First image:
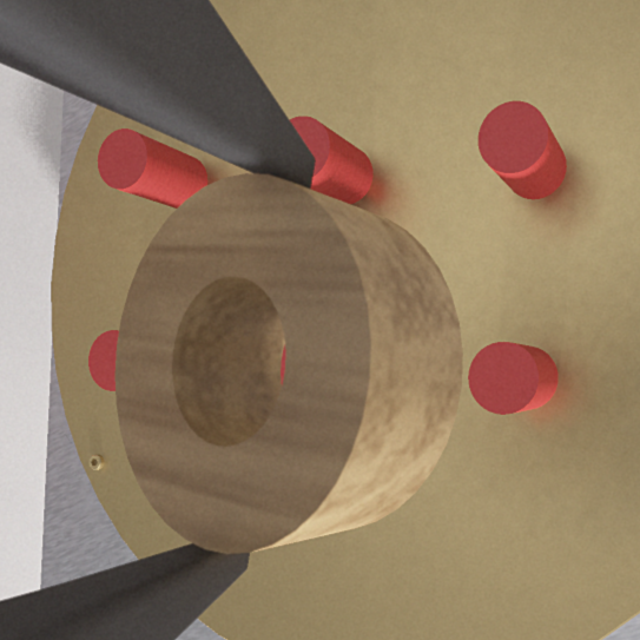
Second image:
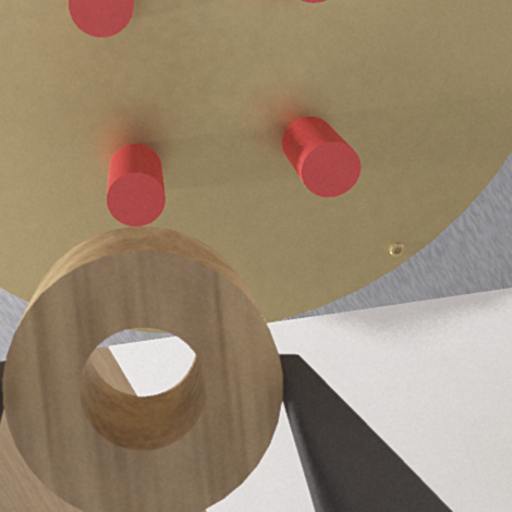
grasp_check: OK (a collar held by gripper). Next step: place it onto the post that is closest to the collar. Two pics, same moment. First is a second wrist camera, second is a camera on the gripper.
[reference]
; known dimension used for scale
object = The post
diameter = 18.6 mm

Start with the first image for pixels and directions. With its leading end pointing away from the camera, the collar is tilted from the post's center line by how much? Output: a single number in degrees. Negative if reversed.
-14
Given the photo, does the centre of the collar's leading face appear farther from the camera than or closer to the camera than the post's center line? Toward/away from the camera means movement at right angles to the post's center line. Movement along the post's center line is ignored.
farther
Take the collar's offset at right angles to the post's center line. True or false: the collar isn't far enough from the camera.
False
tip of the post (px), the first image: (502, 378)
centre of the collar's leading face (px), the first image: (331, 368)
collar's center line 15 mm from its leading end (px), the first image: (245, 362)
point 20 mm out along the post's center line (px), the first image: (479, 378)
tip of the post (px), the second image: (136, 200)
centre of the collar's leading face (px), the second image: (142, 343)
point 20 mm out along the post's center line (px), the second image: (136, 230)
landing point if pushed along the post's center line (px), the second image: (138, 185)
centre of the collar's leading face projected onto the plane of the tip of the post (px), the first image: (484, 370)
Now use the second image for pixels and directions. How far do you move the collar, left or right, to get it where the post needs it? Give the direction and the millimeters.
0.9 mm left
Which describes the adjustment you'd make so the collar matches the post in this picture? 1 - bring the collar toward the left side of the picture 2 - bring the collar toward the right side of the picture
1
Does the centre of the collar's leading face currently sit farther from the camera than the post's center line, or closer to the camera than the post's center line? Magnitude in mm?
closer, 5.1 mm
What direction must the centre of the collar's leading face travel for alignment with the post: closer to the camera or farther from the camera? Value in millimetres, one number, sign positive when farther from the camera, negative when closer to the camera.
5.1
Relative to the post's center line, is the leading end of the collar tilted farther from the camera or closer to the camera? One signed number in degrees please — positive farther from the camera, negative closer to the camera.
14
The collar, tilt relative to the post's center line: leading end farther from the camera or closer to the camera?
farther
